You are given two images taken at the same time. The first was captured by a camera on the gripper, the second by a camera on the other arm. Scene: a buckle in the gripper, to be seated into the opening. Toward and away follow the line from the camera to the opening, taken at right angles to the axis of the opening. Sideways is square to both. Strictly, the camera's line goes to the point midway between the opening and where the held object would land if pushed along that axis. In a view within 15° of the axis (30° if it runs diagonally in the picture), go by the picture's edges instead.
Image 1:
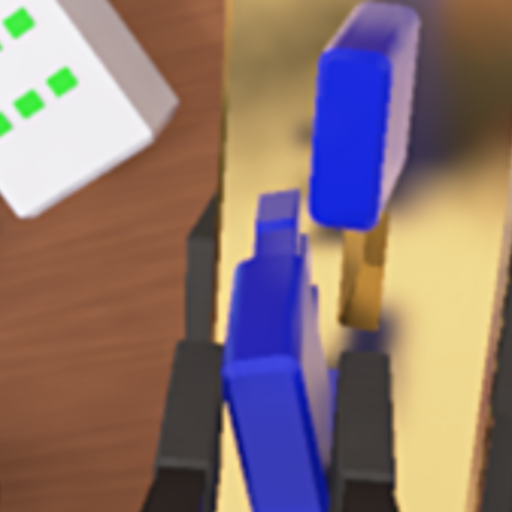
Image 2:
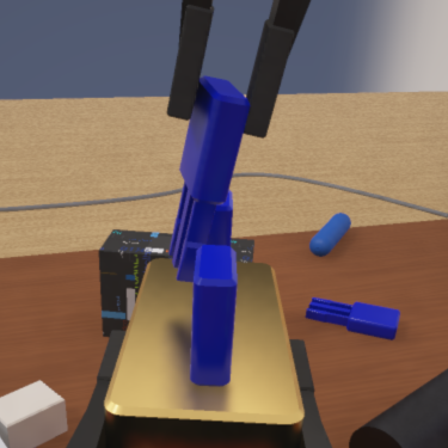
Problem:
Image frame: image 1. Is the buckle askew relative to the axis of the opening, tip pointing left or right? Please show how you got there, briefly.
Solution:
Tip at (289, 245)
30 mm back along its center line: (281, 377)
If it were straight, that would be at (229, 352)
The difference has a component of 57.1 px right
At about 9.57 px/mm, that's 57.1 / 9.57 = 6.0 mm
Its tail end leans asin(6.0 / 30) = 12° that way, so its tip points left
=> left
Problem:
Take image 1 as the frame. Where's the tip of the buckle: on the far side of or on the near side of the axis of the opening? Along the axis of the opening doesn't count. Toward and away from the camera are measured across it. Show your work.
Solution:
Image 1: tip at (289, 245), opening at (362, 269)
Image 2: tip at (182, 267), opening at (212, 312)
Let g be the gap along the axis, d the offset away from image 1's camera, and s the offset to the right in image 1
s ≈ -9.5 mm
In image 1 it looks 0.8 mm out along the axis: 0.42 g + 0.91 d + 0.05 s = 0.8
In image 2 it looks 10.9 mm out along the axis: 0.9 g - 0.41 d - 0.14 s = 10.9
Solving: g = 9.3 mm, d = -2.9 mm
=> near side
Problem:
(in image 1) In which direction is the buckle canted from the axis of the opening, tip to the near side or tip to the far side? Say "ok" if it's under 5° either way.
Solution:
ok
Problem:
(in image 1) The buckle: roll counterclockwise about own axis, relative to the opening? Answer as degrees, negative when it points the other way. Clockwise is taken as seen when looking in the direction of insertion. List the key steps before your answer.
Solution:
Across its tip, its midline runs from (269, 248) to (309, 242)
Matched to the opening, that would run from (268, 244) to (310, 246)
So it's rolled about 13° counterclockwise
=> 13
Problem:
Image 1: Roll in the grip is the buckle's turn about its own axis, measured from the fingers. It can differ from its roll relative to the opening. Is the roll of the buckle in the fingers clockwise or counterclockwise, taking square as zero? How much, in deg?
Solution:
13° counterclockwise
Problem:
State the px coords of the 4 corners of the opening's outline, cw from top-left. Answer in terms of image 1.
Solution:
(346, 204), (390, 210), (378, 332), (336, 325)
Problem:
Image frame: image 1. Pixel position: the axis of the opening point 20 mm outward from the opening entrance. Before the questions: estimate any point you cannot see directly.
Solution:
(334, 336)
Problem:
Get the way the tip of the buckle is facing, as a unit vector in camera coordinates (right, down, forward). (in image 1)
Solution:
[0.06, -0.50, 0.87]
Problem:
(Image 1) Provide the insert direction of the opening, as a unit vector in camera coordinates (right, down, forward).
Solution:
[0.24, -0.41, 0.88]
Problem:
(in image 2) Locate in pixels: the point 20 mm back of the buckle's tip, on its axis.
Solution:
(200, 191)
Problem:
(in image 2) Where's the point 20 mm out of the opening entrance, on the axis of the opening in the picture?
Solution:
(216, 235)
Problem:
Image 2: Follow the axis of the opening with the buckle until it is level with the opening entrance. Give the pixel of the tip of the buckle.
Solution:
(181, 301)
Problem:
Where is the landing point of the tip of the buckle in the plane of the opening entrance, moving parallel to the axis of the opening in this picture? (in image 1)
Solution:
(304, 218)
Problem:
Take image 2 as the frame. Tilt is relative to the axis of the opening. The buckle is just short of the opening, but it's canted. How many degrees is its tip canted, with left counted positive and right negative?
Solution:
+10°
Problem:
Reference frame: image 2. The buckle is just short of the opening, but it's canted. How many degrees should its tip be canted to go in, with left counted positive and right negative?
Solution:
-10°
